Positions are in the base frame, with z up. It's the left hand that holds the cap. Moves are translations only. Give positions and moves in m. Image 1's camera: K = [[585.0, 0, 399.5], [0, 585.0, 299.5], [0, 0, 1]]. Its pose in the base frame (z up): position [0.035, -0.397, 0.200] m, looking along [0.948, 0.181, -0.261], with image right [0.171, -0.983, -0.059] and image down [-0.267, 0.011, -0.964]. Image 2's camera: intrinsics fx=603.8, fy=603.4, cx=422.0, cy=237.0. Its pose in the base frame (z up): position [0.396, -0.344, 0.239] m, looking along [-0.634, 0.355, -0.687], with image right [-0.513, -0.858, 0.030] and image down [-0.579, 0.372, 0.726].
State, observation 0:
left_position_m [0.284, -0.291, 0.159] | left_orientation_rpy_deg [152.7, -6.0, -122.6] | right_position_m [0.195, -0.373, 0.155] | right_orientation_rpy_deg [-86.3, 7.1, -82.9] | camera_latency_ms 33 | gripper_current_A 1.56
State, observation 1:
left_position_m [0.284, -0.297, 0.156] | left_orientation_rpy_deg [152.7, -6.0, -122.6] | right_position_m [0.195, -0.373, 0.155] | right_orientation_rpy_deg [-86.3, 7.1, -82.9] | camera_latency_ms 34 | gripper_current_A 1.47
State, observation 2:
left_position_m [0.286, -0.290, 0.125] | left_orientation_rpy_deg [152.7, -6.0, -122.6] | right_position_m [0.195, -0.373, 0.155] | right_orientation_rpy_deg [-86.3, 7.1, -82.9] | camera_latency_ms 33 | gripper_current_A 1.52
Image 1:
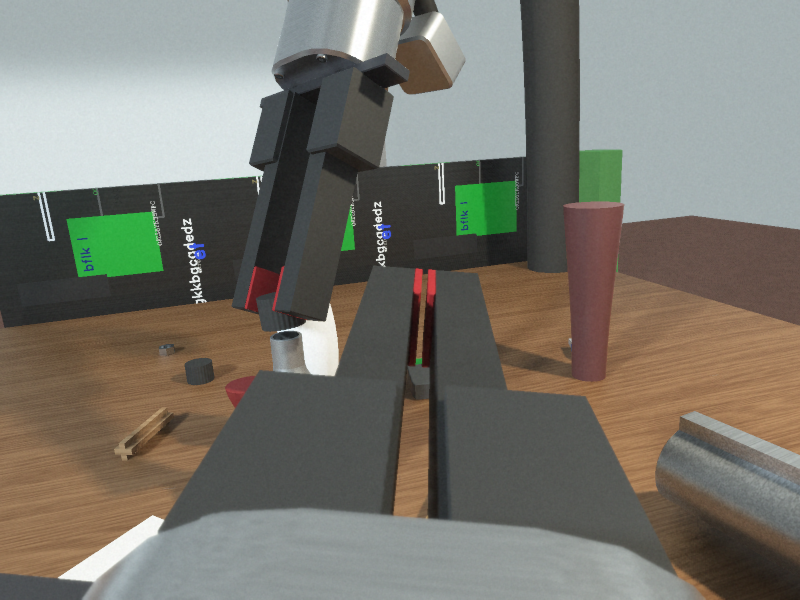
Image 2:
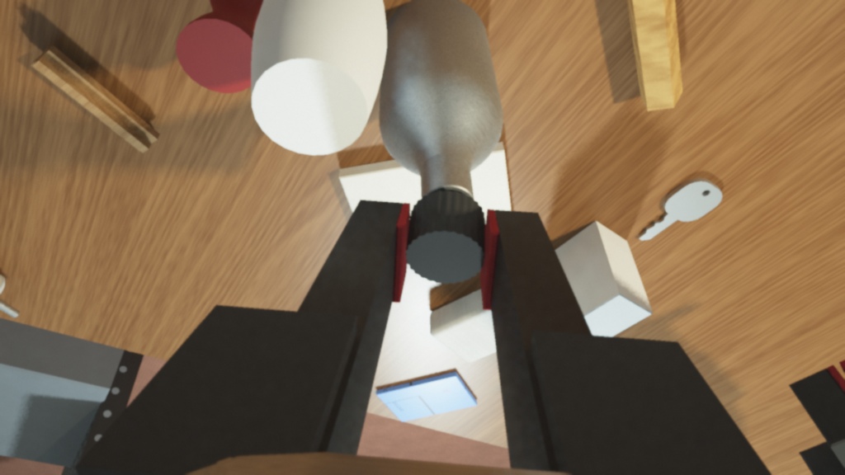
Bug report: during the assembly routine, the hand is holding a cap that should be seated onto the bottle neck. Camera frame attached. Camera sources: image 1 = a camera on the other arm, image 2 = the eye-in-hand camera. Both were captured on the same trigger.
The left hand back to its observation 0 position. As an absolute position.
[0.284, -0.291, 0.159]
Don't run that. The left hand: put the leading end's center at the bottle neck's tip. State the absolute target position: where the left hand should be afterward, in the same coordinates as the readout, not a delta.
[0.286, -0.290, 0.120]
